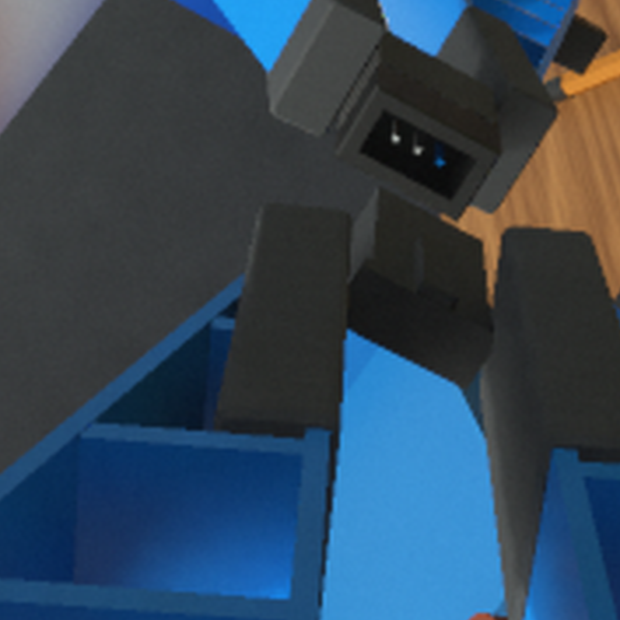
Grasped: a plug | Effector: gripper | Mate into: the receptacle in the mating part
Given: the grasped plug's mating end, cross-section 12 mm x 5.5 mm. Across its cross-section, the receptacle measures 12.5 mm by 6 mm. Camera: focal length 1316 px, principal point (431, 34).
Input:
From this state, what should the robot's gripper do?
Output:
It's lined up and straight, so push it straight in.
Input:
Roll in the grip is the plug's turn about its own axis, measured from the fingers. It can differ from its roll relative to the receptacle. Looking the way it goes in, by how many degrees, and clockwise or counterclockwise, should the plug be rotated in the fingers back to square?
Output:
It should be rotated 23.6° counterclockwise back to square.
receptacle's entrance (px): (418, 155)
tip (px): (417, 234)
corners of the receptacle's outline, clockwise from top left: (383, 108), (477, 159), (451, 201), (357, 151)
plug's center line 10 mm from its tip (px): (417, 280)
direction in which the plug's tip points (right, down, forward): [-0.01, -0.29, 0.96]
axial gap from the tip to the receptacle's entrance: 21 mm
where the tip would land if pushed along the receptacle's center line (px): (417, 154)
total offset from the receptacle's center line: 0 mm
